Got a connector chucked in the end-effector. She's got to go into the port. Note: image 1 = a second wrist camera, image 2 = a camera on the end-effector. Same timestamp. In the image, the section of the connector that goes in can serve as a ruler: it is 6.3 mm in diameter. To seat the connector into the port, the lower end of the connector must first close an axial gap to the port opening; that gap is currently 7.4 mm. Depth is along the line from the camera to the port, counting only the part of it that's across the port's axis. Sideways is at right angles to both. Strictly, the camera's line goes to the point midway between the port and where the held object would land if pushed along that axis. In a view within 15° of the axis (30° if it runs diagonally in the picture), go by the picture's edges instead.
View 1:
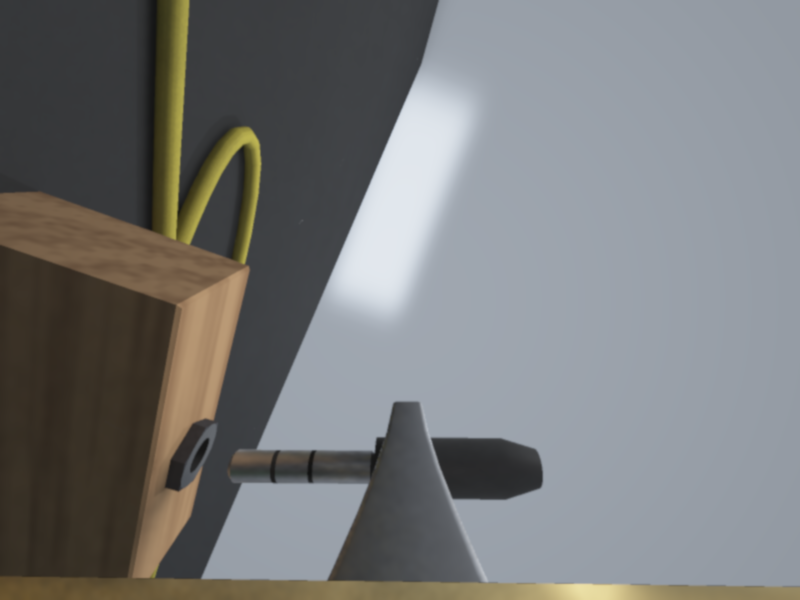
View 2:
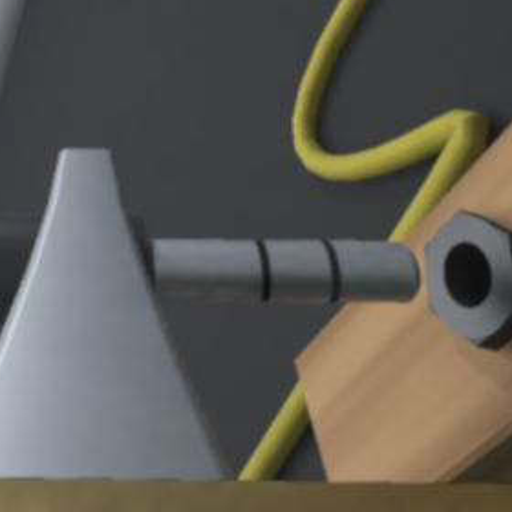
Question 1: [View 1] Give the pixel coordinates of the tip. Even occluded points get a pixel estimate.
(232, 465)
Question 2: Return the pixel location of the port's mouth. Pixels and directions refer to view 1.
(199, 454)
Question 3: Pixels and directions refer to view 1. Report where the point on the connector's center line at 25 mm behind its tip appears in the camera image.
(352, 466)
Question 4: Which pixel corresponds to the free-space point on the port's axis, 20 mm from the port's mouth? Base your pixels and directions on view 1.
(291, 483)
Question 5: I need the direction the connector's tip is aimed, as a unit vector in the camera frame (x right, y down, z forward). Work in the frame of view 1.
[-1.00, 0.00, 0.02]
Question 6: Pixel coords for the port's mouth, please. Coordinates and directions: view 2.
(466, 274)
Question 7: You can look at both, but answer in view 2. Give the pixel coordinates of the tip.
(411, 271)
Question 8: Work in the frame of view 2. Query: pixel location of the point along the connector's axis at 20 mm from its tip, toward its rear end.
(232, 270)
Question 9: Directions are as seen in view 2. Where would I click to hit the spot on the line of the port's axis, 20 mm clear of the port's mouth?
(313, 235)
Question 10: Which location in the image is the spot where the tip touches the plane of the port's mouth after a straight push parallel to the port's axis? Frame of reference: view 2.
(466, 285)
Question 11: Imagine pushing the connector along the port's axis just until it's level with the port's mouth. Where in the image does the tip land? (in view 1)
(198, 455)
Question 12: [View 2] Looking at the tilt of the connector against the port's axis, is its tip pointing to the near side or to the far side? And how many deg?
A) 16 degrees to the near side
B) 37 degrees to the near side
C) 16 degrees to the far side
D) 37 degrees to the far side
A
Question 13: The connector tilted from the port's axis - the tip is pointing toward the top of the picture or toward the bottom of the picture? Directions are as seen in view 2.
up
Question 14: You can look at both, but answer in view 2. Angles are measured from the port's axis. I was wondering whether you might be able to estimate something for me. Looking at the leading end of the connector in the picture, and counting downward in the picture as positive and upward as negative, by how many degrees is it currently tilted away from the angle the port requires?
-13°
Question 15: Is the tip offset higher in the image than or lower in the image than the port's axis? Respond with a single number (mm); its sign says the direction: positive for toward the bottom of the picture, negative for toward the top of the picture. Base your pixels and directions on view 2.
1.2
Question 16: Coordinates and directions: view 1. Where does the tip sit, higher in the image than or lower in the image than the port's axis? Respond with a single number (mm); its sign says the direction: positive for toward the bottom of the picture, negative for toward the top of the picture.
0.1
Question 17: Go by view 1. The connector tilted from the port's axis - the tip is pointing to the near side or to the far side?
far side
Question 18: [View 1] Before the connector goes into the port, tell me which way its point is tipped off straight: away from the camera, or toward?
Away
